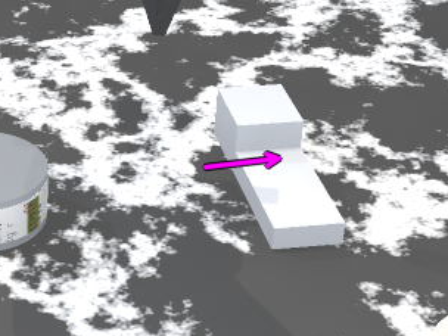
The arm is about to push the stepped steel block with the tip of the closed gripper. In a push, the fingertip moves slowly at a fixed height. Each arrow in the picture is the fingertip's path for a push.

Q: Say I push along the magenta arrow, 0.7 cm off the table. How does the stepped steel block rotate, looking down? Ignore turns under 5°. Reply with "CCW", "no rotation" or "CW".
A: CW
